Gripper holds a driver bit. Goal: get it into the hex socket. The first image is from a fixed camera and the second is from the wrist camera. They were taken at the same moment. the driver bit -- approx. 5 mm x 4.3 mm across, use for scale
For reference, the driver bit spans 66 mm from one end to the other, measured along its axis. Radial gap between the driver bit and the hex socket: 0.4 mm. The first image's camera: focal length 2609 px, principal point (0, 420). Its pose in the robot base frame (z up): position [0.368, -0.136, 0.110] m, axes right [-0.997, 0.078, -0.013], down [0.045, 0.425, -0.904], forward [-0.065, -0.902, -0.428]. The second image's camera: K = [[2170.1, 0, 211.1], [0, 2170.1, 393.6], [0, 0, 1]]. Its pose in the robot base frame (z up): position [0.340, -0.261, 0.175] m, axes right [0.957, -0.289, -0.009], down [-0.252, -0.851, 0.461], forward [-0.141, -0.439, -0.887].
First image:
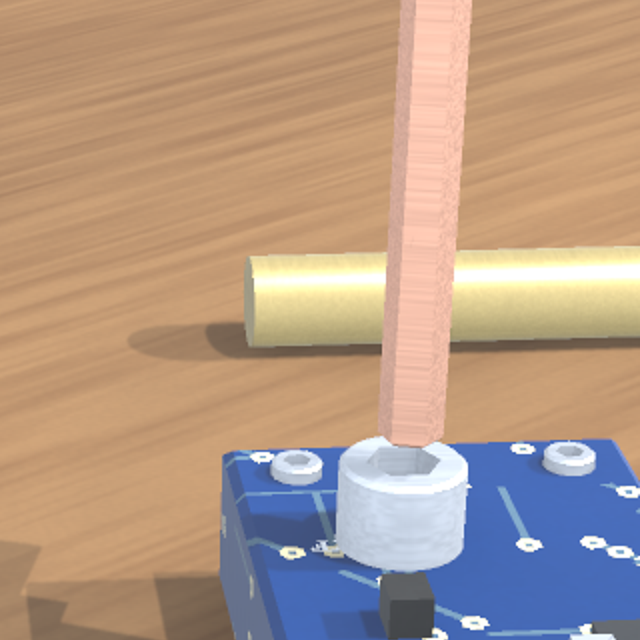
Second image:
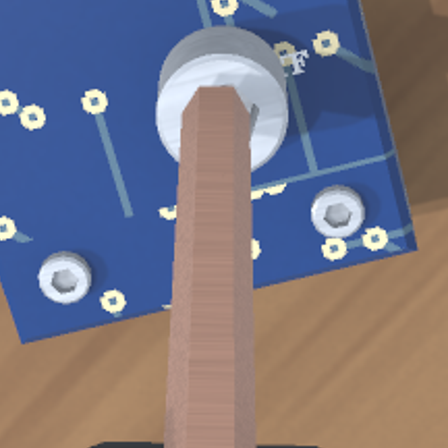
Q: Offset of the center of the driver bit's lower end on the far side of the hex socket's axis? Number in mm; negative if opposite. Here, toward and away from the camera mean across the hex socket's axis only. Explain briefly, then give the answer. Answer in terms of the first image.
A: The first image: leading end at (410, 437), hex socket at (403, 460)
The second image: leading end at (215, 112), hex socket at (222, 118)
Let g be the gap along the axis, d the offset away from the first image's camera, and s the offset to the right in the first image
s ≈ 0.4 mm
In the first image it looks 1.8 mm out along the axis: 0.9 g + 0.44 d = 1.8
In the second image it looks -0.5 mm out along the axis: 0.35 g + 0.94 d + 0.06 s = -0.5
Solving: g = 2.8 mm, d = -1.6 mm
So: -1.6
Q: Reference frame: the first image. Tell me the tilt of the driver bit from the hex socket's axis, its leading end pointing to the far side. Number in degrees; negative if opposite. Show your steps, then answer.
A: Leading end at (410, 437)
30 mm back along its center line: (432, 57)
If it were straight, that would be at (432, 61)
The difference has a component of 3.4 px to the far side
At about 4.19 px/mm, that's 3.4 / 4.19 = 0.8 mm
Its back end leans asin(0.8 / 30) = 2° that way, so its leading end points to the near side
So: -2
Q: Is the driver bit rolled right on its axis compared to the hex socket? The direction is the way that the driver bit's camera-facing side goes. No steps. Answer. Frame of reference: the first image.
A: no
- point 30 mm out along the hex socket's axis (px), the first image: (425, 91)
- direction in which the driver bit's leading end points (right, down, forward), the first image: [0.01, 0.91, 0.40]
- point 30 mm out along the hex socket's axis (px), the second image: (219, 284)
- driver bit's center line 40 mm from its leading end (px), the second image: (211, 369)
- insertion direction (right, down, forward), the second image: [0.01, -0.46, 0.89]
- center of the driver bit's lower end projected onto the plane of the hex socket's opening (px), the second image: (216, 99)
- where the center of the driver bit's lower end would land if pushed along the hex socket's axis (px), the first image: (408, 469)
